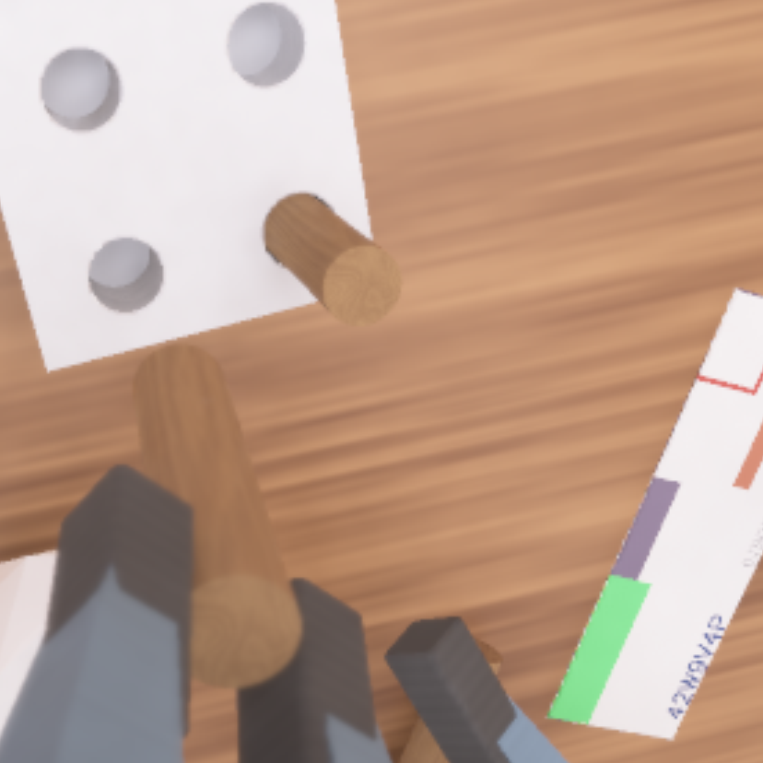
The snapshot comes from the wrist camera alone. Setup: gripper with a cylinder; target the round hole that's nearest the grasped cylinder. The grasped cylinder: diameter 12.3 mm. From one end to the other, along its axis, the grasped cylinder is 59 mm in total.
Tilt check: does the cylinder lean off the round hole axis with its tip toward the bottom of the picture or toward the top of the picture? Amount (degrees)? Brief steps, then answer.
Tip at (179, 388)
50 mm back along its center line: (223, 583)
If it were straight, that would be at (257, 549)
The difference has a component of 32.3 px toward the bottom of the picture
At about 9.22 px/mm, that's 32.3 / 9.22 = 3.5 mm
Its rear end leans asin(3.5 / 50) = 4° that way, so its tip points toward the top of the picture
Answer: 4 deg up
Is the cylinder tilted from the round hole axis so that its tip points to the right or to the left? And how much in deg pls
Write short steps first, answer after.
Tip at (179, 388)
50 mm back along its center line: (223, 583)
If it were straight, that would be at (257, 549)
The difference has a component of 32.4 px to the left
At about 10.1 px/mm, that's 32.4 / 10.1 = 3.2 mm
Its rear end leans asin(3.2 / 50) = 4° that way, so its tip points to the right
Answer: 4 deg right
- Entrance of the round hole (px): (126, 276)
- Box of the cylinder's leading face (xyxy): [132, 344, 225, 431]
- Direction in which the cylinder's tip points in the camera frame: [-0.11, -0.48, 0.87]
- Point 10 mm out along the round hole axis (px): (133, 290)
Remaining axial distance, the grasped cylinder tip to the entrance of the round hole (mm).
Unclear from nearly end-on: about 59 to 83 mm. A side view would settle it.
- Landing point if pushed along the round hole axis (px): (122, 271)
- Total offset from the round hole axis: 1.2 mm
